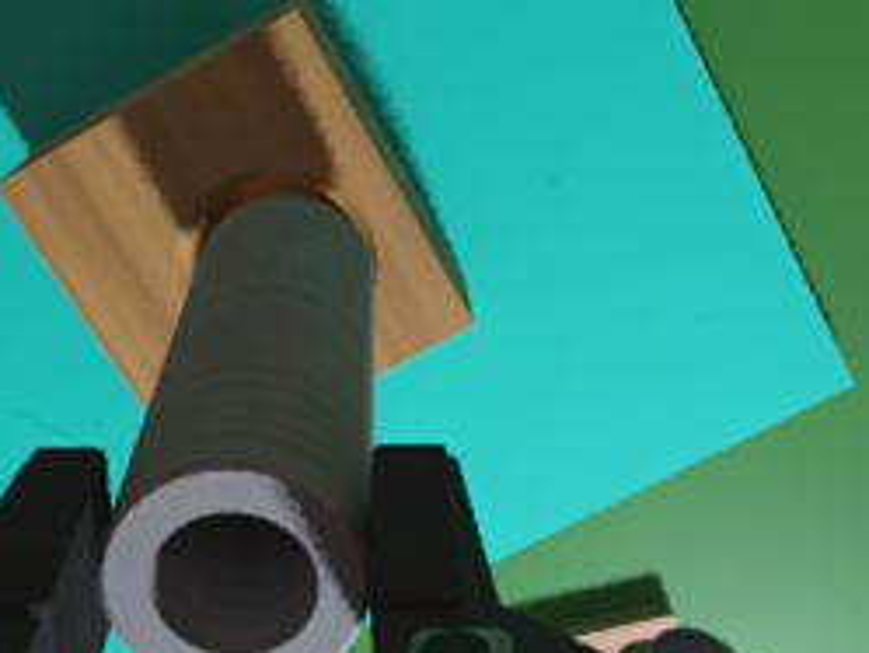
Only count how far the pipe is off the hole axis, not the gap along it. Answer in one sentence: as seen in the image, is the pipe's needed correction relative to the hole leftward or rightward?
Its needed correction is leftward.
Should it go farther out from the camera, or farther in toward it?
Farther out from the camera, 1.0 mm.
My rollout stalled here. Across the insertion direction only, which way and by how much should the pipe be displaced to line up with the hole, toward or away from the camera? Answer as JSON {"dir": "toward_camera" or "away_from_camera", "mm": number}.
{"dir": "away_from_camera", "mm": 1.0}
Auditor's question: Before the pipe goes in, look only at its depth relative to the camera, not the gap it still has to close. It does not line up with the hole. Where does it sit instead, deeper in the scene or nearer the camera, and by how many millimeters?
Nearer the camera, 1.0 mm
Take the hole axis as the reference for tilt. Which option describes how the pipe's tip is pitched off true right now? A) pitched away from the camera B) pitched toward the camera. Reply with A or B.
B
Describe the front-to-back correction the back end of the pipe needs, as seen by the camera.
Leaning toward the camera
